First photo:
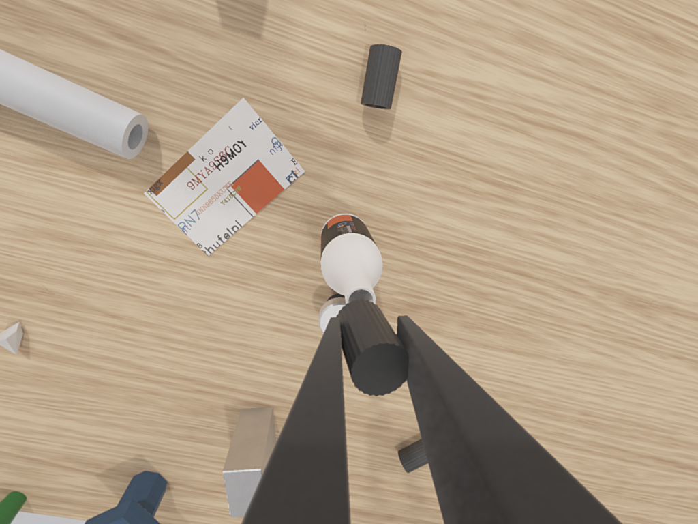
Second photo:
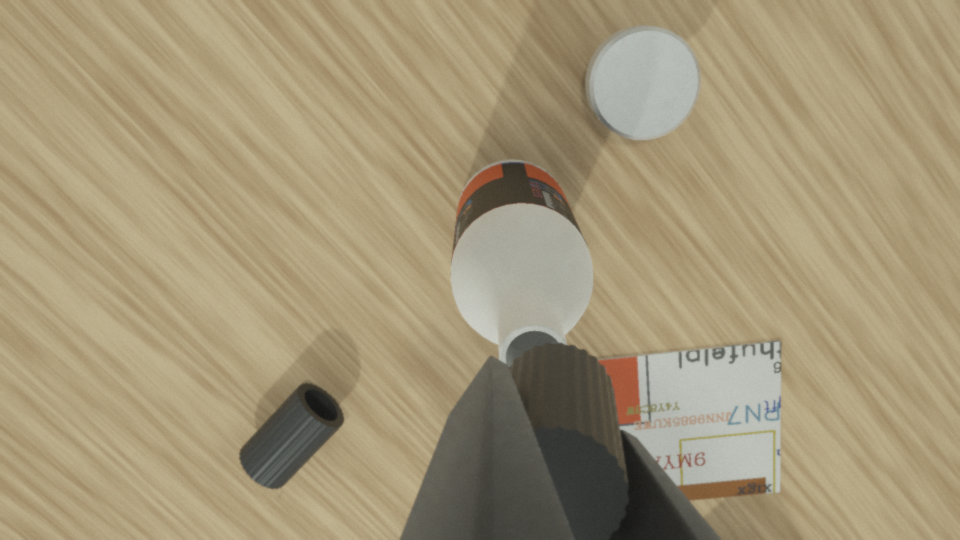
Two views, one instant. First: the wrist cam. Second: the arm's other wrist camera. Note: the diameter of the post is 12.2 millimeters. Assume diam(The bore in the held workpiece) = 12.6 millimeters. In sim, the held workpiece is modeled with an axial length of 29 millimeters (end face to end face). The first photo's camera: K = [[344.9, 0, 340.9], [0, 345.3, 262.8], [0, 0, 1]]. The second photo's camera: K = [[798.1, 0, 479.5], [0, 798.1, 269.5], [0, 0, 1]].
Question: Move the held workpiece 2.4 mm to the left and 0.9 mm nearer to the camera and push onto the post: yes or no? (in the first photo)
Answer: No. That move goes the wrong way. Tilt the held workpiece's back end 6.7 degrees to the left, pivoting on its leading end. Shift the held workpiece 2.4 mm to the right and 0.9 mm nearer to the camera. Then slide it straight on.
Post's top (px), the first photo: [360, 300]
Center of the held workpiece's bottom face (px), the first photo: [359, 321]
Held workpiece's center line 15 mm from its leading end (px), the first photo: [369, 343]
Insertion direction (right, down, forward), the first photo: [-0.06, -0.33, 0.94]
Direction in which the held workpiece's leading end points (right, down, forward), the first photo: [-0.17, -0.32, 0.93]
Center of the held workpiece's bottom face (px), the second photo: [556, 396]
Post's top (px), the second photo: [534, 357]
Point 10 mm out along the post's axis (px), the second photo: [538, 383]
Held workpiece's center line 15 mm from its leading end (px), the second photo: [555, 440]
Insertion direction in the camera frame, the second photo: [0.00, -0.32, 0.95]
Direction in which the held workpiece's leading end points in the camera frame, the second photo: [0.10, -0.26, 0.96]
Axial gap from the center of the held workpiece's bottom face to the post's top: 14.6 mm
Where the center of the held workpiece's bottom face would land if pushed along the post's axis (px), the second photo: [549, 357]
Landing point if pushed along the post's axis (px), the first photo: [355, 304]
